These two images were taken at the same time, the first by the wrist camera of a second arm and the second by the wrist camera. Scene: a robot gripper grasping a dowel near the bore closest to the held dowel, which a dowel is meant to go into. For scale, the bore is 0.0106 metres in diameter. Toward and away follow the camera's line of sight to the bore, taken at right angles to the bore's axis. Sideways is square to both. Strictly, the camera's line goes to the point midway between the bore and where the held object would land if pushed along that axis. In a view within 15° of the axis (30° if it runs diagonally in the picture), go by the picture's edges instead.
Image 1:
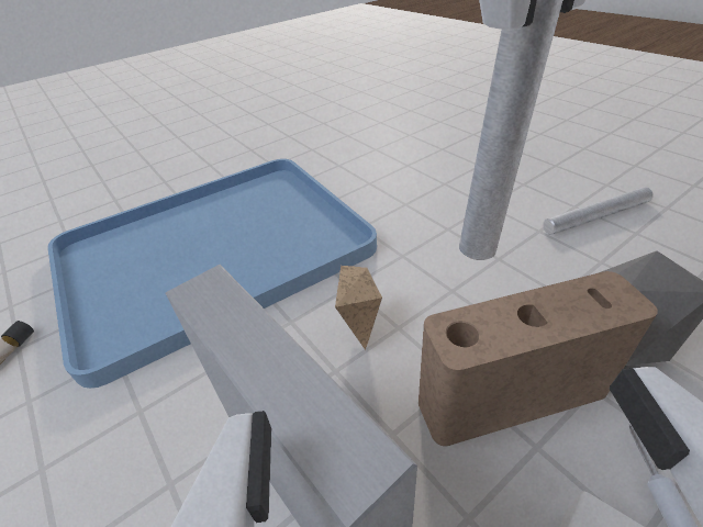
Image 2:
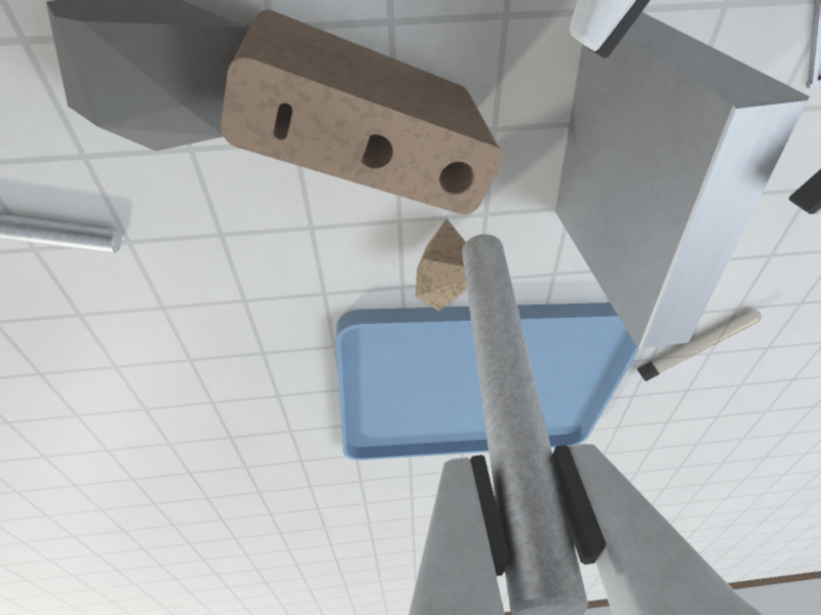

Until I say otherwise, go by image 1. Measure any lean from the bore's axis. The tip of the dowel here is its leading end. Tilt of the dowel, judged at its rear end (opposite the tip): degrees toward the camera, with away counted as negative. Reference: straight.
-5.2°
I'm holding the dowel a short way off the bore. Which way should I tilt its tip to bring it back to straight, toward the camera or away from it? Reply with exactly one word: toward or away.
away
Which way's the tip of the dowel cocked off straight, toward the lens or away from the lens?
Toward
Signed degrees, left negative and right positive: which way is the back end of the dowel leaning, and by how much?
+2.7°
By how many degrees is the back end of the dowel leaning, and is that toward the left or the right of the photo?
2.7°, toward the right.
